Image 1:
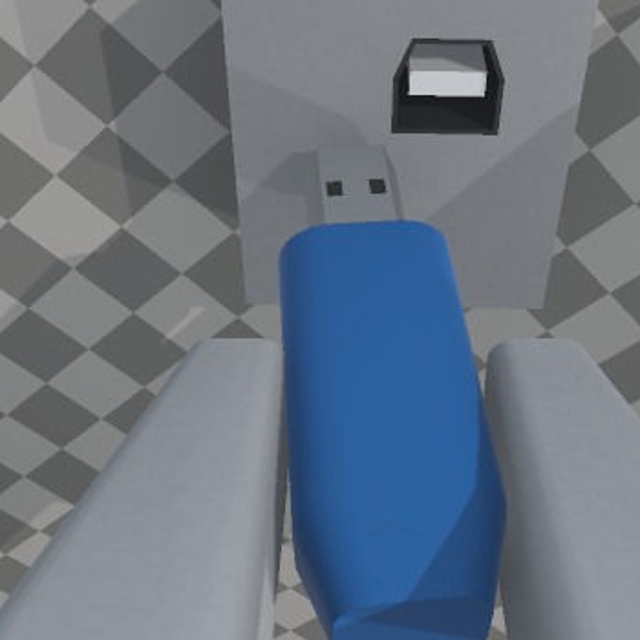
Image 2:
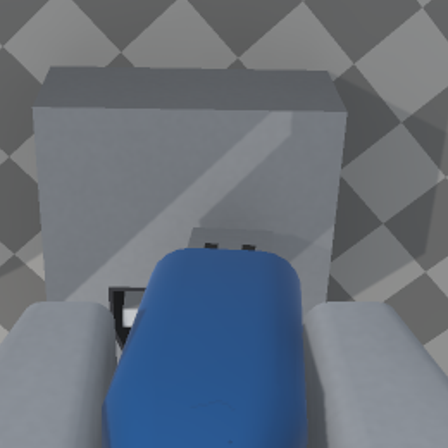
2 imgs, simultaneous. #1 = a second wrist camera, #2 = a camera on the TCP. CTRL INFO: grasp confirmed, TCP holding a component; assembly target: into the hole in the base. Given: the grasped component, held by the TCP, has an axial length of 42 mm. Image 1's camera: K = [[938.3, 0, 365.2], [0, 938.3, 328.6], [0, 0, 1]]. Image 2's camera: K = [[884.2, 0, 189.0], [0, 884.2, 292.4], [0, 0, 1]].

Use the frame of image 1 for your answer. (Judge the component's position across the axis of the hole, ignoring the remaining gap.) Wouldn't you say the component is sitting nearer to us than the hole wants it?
No
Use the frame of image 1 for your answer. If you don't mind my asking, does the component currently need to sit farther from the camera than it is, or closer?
closer
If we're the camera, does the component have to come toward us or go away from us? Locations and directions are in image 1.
toward us
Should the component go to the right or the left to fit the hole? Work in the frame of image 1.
It should go to the right.
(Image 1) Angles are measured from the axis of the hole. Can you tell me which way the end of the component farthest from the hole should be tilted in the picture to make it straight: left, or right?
Left
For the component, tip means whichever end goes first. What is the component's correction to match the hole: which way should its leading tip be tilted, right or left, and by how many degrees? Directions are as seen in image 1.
Right, 6 degrees
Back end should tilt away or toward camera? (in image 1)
toward
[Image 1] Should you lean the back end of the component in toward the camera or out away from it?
toward
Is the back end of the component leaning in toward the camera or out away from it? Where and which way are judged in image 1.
away
